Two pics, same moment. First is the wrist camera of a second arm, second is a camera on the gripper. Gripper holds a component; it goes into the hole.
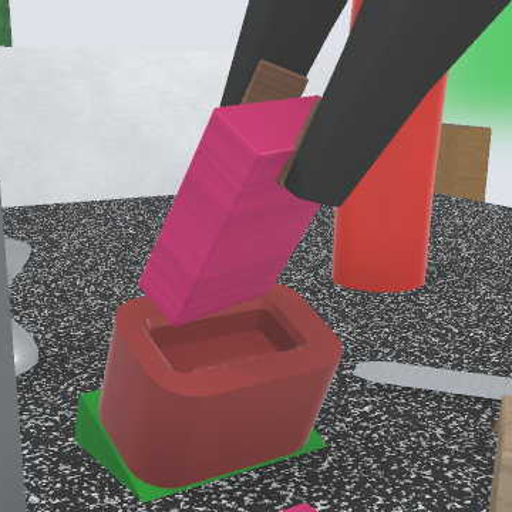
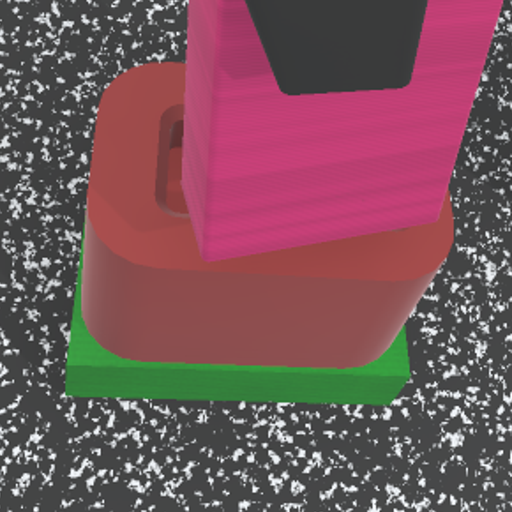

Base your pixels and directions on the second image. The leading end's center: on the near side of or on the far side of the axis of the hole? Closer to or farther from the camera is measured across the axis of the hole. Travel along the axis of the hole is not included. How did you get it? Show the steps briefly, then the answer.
The second image: leading end at (310, 202), hole at (288, 166)
The first image: leading end at (206, 289), hole at (226, 333)
Let g be the gap along the axis, d the offset away from the second image's camera, and s the offset to the right in the second image
s ≈ 5.3 mm
In the second image it looks -4.3 mm out along the axis: 0.58 g + 0.81 d - 0.02 s = -4.3
In the first image it looks 10.2 mm out along the axis: 0.79 g - 0.57 d - 0.22 s = 10.2
Solving: g = 7.0 mm, d = -10.2 mm
So: Near side

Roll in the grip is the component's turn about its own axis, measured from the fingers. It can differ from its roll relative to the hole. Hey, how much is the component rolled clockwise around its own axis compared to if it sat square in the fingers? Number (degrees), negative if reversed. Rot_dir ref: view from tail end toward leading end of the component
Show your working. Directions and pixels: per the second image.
Across its leading end, its midline runs from (193, 221) to (417, 185)
Square in the fingers, that would run from (191, 198) to (424, 206)
So it's rolled about 14° counterclockwise
So: -14

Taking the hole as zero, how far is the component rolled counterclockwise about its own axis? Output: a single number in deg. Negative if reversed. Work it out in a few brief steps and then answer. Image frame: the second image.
Across its leading end, its midline runs from (193, 221) to (417, 185)
Matched to the hole, that would run from (191, 200) to (424, 204)
So it's rolled about 13° counterclockwise
So: +13

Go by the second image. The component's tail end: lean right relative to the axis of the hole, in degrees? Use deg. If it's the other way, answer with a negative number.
-8

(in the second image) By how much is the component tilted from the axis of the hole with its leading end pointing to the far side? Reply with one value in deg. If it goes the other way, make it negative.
-8

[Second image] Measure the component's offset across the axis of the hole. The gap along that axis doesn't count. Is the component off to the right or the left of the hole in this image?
The right

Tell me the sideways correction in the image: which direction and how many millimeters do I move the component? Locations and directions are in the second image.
Left, 5.3 mm
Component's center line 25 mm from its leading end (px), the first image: (240, 222)
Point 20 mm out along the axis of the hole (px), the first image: (243, 274)
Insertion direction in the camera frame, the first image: [-0.25, 0.76, 0.60]
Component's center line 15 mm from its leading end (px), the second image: (321, 133)
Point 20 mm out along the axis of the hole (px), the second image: (312, 94)
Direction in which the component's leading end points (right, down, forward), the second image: [-0.13, 0.77, 0.63]
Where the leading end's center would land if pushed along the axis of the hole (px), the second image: (301, 225)
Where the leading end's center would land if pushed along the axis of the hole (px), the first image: (200, 309)
